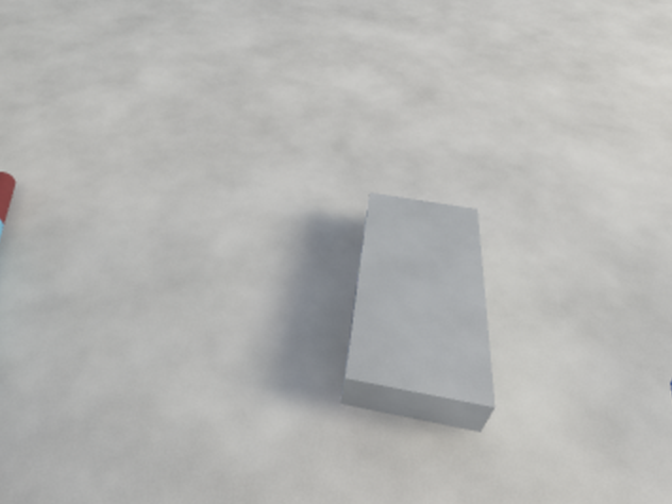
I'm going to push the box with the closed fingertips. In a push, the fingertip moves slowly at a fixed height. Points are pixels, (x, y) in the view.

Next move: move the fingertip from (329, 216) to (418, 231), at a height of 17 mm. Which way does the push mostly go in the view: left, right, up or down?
right

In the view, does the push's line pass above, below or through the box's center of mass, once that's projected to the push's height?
Above it

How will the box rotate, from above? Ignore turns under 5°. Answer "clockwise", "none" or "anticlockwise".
clockwise
